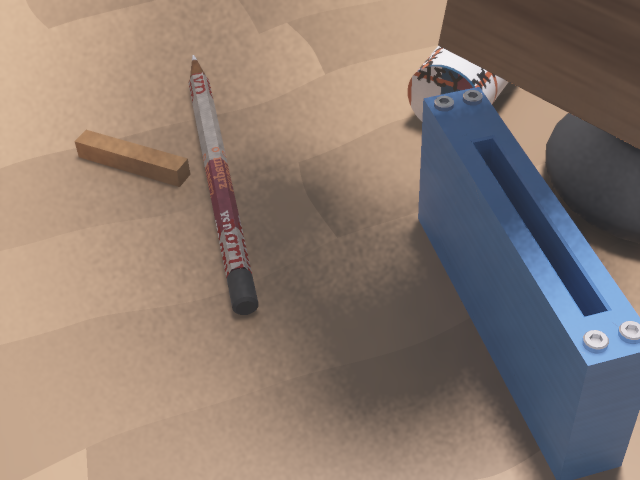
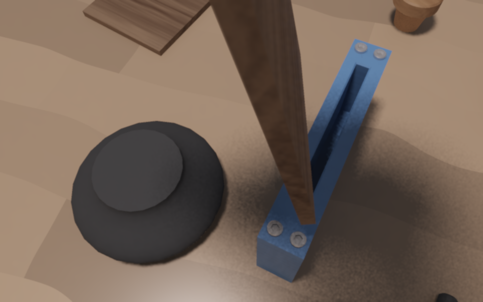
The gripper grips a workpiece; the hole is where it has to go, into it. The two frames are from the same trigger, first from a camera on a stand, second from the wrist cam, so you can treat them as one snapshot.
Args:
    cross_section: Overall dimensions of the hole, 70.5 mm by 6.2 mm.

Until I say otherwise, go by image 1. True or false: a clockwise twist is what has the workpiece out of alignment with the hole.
False
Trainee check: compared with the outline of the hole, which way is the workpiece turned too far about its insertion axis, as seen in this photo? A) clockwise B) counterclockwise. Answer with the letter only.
B
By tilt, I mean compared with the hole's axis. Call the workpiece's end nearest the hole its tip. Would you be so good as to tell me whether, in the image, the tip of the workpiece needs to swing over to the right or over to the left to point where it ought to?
It needs to swing 7° over to the right.
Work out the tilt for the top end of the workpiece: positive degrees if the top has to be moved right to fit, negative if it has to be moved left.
-7°
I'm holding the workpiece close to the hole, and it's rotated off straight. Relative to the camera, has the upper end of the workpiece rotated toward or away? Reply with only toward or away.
away
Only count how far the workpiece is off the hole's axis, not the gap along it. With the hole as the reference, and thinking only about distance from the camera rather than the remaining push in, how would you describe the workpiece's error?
Further from the camera than the target
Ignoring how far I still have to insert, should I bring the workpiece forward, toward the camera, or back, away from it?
I should bring it forward.
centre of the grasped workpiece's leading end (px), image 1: (538, 93)
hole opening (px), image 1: (534, 217)
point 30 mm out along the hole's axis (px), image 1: (548, 127)
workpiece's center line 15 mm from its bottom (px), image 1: (553, 41)
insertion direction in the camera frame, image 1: [0.04, 0.71, 0.71]
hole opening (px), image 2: (336, 122)
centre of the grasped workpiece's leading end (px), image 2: (300, 130)
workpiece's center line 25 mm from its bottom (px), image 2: (290, 88)
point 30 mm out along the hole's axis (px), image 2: (352, 77)
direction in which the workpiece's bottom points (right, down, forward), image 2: [0.24, 0.45, 0.86]
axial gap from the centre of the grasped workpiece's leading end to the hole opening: 22.1 mm
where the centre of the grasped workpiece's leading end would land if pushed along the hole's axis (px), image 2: (294, 158)
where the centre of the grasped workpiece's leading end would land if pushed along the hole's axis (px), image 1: (529, 156)
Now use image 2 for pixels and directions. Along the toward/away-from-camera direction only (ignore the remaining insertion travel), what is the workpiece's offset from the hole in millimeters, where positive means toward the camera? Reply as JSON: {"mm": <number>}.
{"mm": 22.0}
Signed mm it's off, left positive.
12.4 mm
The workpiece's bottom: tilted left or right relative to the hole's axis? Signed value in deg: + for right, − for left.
12
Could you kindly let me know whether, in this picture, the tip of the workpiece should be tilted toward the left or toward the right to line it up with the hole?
The tip should be tilted toward the left.
